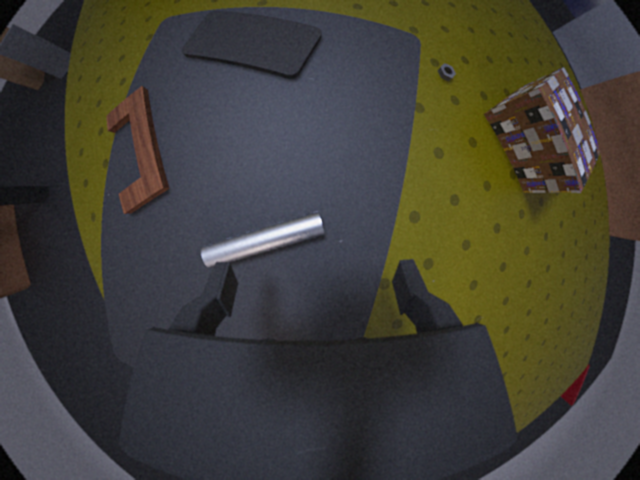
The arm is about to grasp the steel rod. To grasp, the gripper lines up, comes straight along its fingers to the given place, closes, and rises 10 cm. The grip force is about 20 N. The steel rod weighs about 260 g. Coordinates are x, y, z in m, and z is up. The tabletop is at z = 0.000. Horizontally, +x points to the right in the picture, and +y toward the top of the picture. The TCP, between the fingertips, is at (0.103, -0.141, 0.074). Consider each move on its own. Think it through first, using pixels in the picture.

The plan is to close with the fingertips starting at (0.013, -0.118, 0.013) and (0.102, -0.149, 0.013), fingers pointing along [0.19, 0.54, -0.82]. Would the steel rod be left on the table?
Open fingertips: (209, 224) and (313, 260)
Their height above the table: 0.013 m
Way in: clear.
The fingers overlap it by 0.016 m from their tips.
They meet a corner or a slope.
That's too steep for friction to hold.
Answer: Yes.

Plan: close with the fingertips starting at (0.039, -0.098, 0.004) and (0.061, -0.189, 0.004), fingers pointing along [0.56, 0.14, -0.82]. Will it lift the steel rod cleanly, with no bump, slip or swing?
Open fingertips: (240, 199) and (269, 301)
Their height above the table: 0.004 m
Way in: a finger hits the table at (231, 199).
Answer: No.

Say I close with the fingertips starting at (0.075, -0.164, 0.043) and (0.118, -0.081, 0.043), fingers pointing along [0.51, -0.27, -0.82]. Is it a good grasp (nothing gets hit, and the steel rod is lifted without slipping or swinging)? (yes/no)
Open fingertips: (275, 291) and (337, 171)
Their height above the table: 0.043 m
Way in: clear.
Between the pads: nothing. They close 0.021 m short of it.
Answer: no

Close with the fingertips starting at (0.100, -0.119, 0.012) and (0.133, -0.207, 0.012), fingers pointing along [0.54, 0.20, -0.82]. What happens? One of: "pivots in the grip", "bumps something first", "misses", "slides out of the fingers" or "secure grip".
Open fingertips: (310, 224) and (348, 322)
Their height above the table: 0.012 m
Way in: a finger hits the steel rod at (289, 232).
Answer: bumps something first

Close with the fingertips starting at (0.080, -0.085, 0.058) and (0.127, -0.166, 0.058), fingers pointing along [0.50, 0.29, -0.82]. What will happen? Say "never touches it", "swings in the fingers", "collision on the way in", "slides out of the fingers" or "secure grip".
Open fingertips: (276, 175) and (351, 301)
Their height above the table: 0.058 m
Way in: clear.
Between the pads: nothing. They close 0.055 m to the side of it.
Answer: never touches it

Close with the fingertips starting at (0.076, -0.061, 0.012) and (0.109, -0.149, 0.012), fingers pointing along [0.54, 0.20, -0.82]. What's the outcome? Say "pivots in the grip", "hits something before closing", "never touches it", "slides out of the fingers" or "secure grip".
Open fingertips: (281, 154) and (322, 261)
Their height above the table: 0.012 m
Way in: clear.
The fingers overlap it by 0.016 m from their tips.
Width at the pads: 0.020 m
Once gripped, the pads press on it about 5° from head-on.
Weight: about 260 g
Center of mass: (260, 240)
The pads can hold that.
Answer: secure grip

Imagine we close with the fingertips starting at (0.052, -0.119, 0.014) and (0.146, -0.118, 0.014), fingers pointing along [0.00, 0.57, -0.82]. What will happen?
Open fingertips: (252, 224) and (368, 223)
Their height above the table: 0.014 m
Way in: a finger hits the steel rod at (247, 245).
Answer: A finger hits the steel rod on the way in.
